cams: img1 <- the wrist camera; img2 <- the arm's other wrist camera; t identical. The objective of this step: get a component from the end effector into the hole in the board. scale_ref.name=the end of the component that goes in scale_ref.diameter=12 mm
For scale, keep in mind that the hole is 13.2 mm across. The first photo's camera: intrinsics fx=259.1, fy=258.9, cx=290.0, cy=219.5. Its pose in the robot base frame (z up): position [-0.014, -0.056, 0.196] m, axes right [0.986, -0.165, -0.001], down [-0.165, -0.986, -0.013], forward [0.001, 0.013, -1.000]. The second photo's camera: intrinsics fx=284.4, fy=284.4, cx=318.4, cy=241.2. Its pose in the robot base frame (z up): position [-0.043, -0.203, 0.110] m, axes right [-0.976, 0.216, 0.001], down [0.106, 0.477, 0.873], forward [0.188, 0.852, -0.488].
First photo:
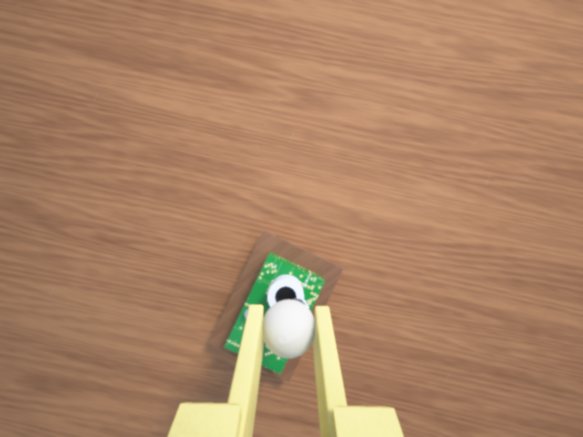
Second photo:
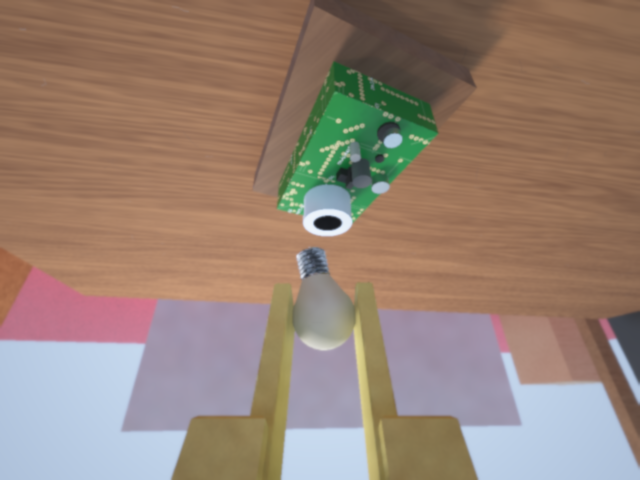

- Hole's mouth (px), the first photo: (285, 297)
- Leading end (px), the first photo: (298, 308)
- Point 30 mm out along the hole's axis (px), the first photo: (284, 315)
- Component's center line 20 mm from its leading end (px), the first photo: (291, 322)
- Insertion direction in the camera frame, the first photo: [0.00, 0.01, 1.00]
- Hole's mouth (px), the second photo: (327, 223)
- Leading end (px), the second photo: (310, 253)
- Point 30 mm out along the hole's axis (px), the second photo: (328, 288)
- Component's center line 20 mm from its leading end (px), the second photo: (320, 299)
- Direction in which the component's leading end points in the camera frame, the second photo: [-0.20, -0.85, 0.48]
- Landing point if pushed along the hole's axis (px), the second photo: (311, 221)
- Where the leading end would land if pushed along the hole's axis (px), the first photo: (298, 300)
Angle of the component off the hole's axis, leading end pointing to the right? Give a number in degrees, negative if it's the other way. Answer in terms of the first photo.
+11
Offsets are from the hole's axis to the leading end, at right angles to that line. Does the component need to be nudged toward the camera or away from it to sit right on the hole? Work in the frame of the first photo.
Toward it
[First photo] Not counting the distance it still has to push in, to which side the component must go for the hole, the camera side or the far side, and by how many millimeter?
To the camera side, 1.9 mm.
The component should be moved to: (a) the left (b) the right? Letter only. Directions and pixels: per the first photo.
a
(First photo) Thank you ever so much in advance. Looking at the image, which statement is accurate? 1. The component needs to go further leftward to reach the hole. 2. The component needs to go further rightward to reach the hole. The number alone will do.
1
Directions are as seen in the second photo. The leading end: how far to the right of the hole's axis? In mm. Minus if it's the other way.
-7.3
